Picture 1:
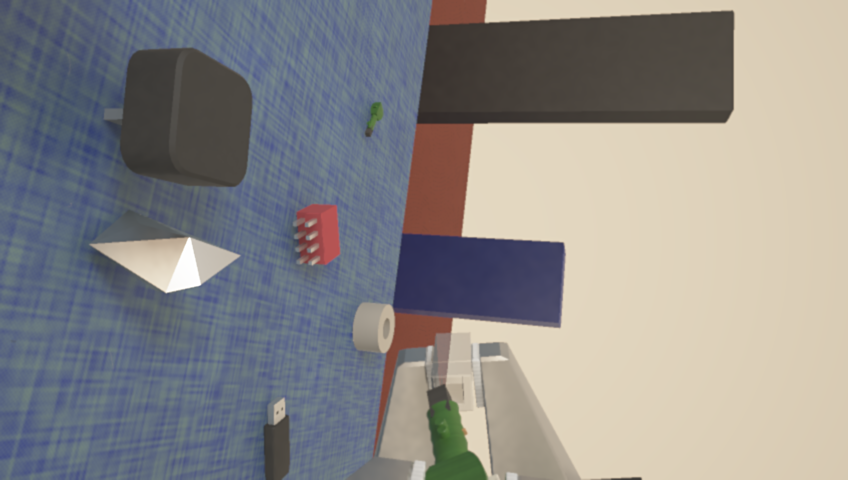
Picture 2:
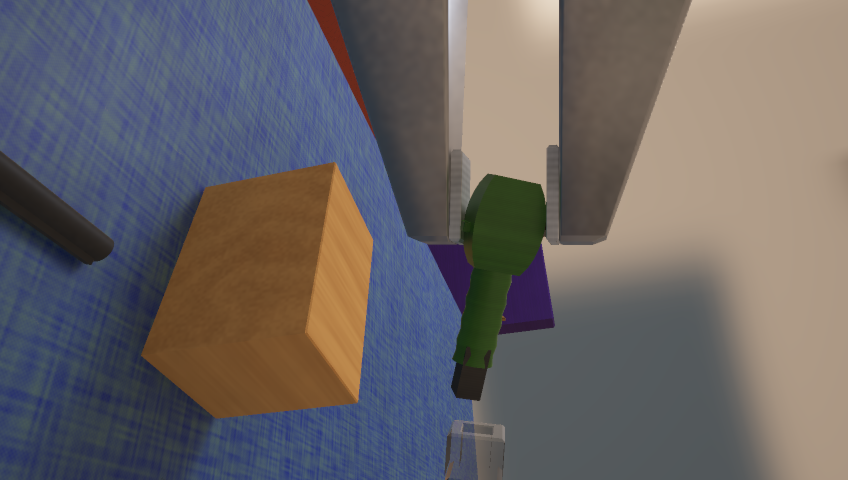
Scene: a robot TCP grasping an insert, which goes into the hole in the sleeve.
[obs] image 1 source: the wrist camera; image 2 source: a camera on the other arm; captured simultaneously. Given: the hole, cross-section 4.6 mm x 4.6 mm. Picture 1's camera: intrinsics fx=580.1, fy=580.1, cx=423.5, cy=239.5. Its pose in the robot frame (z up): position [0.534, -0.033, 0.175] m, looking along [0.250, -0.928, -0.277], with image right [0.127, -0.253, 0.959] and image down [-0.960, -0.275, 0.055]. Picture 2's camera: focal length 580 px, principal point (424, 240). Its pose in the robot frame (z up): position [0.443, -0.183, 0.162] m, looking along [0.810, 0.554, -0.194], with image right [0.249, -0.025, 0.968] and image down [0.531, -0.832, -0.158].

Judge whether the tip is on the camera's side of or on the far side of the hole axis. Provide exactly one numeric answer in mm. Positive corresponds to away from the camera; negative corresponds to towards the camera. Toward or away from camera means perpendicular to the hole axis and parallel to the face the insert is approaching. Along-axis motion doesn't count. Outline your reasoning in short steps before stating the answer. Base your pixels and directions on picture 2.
Picture 2: tip at (464, 394), hole at (477, 428)
Picture 1: tip at (439, 394), hole at (452, 394)
Let g be the gap along the axis, d the offset away from picture 2's camera, and s the offset to the right in picture 2
s ≈ -2.3 mm
In picture 2 it looks 5.1 mm out along the axis: 0.97 g + 0.26 d = 5.1
In picture 1 it looks 0.1 mm out along the axis: 0.48 g - 0.87 d - 0.13 s = 0.1
Solving: g = 4.5 mm, d = 2.7 mm
So: 2.7
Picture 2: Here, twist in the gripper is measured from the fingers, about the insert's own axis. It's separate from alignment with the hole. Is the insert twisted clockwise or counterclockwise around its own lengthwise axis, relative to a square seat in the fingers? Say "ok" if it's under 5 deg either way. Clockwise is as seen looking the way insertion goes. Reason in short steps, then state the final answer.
Across its tip, its midline runs from (453, 392) to (476, 396)
Square in the fingers, that would run from (453, 390) to (477, 398)
So it's rolled about 25° counterclockwise
So: counterclockwise
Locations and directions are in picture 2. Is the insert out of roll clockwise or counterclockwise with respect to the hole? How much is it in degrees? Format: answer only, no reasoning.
counterclockwise, 18 deg
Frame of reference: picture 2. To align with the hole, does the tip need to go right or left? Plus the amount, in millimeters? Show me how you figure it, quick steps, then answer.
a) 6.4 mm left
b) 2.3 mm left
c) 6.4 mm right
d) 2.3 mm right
Tip at (464, 394), hole at (477, 428)
Gap along the axis ≈ 4.5 mm
Pushed straight in, it lands at (463, 422)
Its miss has a component of 14.6 px left
Scale that way ≈ 6.34 px/mm
Offset = 14.6 / 6.34 = 2.3 mm
So: d
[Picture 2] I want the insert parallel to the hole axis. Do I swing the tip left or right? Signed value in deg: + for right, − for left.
9
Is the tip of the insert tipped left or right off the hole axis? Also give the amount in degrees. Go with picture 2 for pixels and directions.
left, 9 deg
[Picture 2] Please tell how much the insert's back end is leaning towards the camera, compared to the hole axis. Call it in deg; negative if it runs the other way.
8
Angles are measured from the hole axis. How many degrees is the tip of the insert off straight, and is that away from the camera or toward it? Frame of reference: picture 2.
8°, away from the camera
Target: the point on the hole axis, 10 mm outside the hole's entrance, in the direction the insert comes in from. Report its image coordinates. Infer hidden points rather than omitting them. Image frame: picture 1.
(451, 419)
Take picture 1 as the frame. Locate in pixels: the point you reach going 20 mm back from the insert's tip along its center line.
(453, 464)
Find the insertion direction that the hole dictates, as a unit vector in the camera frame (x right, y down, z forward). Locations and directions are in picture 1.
[0.07, -0.24, 0.97]
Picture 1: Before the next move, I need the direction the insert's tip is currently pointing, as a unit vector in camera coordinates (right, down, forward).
[-0.10, -0.35, 0.93]
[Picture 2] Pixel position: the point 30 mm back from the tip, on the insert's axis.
(505, 212)
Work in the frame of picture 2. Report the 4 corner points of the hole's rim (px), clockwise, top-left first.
(463, 423), (492, 426), (491, 434), (461, 431)
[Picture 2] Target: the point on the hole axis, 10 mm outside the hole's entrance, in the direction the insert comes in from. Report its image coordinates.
(481, 364)
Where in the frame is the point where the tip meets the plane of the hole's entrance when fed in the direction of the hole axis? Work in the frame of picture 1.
(440, 383)
